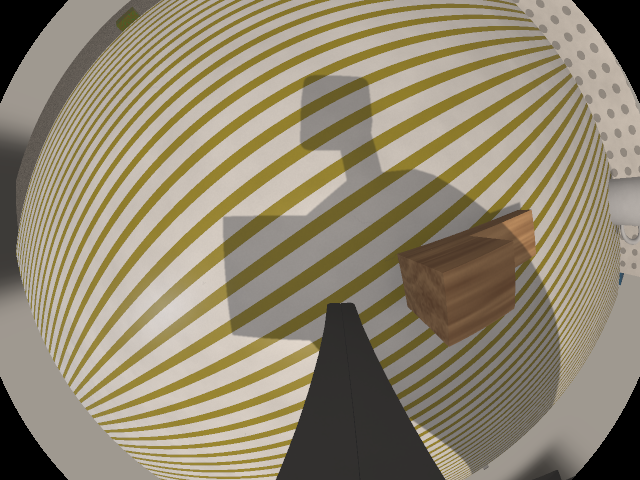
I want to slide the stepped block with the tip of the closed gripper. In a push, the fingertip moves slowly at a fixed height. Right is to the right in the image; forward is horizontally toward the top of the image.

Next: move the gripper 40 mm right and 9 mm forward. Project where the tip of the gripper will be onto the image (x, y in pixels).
(422, 282)

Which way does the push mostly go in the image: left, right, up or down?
right

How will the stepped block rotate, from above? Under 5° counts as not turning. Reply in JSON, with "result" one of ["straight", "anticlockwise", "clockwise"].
{"result": "straight"}
